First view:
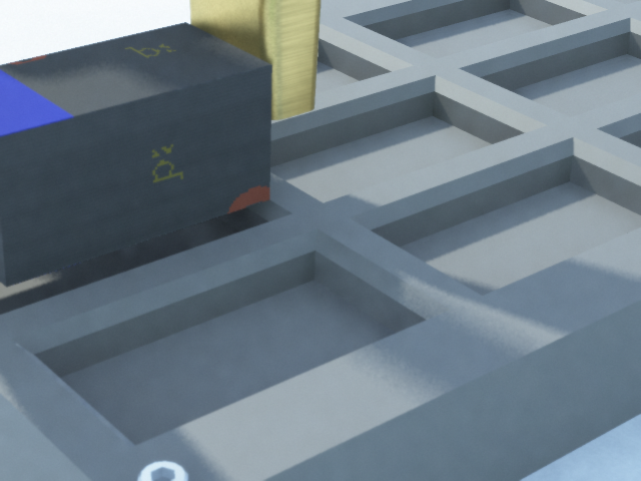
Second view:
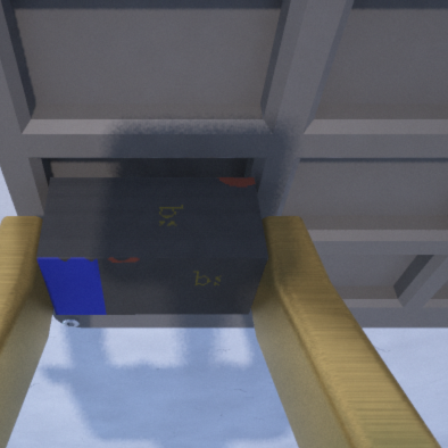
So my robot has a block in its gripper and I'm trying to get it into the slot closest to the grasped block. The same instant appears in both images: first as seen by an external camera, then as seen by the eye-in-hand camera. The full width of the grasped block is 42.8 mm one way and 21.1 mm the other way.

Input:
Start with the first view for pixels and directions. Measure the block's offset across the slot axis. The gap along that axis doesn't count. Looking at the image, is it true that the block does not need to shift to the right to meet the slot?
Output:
Yes
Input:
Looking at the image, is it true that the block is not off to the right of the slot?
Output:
No
